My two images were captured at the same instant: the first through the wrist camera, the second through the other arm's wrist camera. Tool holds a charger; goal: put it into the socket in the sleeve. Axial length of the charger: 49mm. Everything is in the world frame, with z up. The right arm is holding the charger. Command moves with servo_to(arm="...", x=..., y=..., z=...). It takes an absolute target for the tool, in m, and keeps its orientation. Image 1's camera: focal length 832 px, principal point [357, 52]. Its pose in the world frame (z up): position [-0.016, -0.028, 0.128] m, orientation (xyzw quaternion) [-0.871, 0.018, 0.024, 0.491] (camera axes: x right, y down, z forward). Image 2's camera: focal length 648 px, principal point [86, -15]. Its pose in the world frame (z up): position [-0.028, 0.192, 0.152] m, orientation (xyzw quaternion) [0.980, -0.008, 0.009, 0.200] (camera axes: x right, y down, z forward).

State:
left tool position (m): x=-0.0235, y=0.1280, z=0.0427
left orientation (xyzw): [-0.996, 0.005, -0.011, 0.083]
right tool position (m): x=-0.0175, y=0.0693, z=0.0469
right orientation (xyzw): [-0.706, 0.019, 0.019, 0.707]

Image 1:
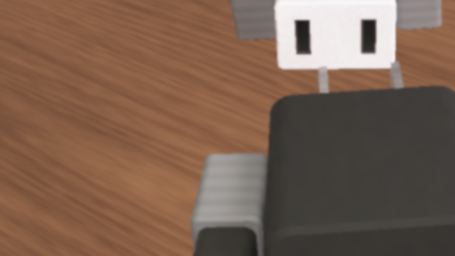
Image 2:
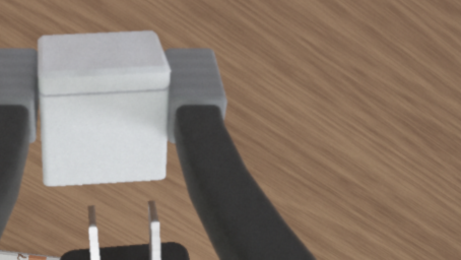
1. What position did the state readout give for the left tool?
x=-0.0235, y=0.1280, z=0.0427
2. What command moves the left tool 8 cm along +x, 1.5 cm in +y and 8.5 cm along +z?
servo_to(arm="left", x=0.0565, y=0.1430, z=0.1277)
